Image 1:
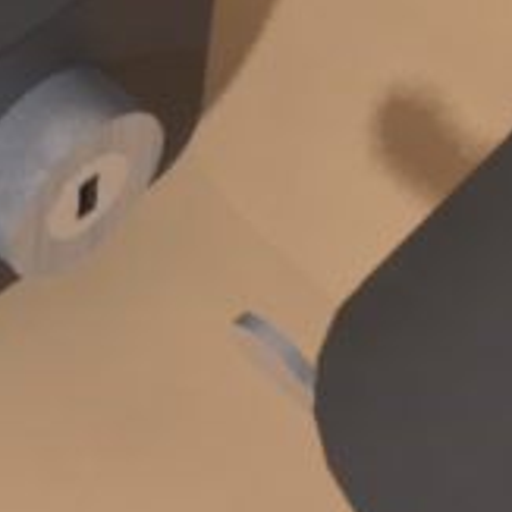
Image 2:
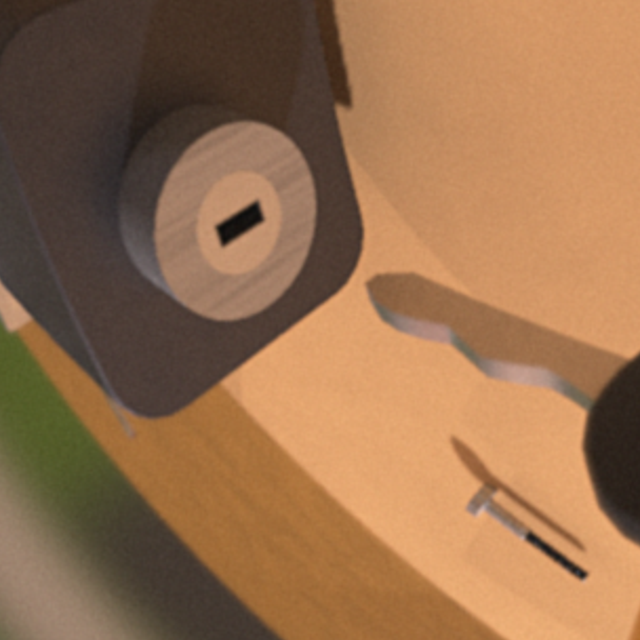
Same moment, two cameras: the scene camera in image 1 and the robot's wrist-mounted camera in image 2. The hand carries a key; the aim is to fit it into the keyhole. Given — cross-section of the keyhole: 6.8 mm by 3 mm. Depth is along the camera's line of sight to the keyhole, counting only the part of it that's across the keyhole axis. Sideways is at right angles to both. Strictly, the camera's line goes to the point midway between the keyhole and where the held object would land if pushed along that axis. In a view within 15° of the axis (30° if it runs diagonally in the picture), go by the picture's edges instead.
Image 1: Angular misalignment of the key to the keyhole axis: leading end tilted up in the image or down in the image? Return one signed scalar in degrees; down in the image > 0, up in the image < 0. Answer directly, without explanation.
0.1
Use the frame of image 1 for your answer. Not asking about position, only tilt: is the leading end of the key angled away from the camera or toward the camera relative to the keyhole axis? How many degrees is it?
0.9° away
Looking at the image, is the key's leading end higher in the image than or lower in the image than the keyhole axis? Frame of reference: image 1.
higher
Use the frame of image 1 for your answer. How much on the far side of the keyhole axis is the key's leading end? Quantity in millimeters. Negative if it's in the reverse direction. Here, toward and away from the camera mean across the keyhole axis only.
0.1
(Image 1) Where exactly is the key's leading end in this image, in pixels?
(238, 321)
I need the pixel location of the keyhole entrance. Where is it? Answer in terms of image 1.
(87, 196)
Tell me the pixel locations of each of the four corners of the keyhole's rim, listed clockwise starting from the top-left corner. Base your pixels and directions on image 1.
(79, 185), (98, 171), (95, 208), (76, 221)
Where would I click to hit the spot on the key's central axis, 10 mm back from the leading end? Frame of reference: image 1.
(301, 377)
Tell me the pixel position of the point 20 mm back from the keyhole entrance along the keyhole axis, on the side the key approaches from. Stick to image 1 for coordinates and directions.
(209, 306)
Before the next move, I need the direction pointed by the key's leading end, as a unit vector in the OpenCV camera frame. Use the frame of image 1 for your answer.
[-0.66, -0.65, 0.38]
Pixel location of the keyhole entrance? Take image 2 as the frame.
(240, 223)
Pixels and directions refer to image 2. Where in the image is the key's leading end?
(373, 287)
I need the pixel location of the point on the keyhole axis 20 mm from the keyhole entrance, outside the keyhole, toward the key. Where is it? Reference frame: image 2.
(352, 281)
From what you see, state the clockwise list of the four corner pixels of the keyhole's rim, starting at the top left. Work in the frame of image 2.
(213, 225), (258, 198), (265, 220), (221, 248)
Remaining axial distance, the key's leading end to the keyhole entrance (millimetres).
23.7 mm
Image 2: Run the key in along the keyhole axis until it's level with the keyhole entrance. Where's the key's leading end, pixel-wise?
(235, 218)
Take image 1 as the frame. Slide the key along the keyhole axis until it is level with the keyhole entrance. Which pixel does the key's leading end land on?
(93, 191)
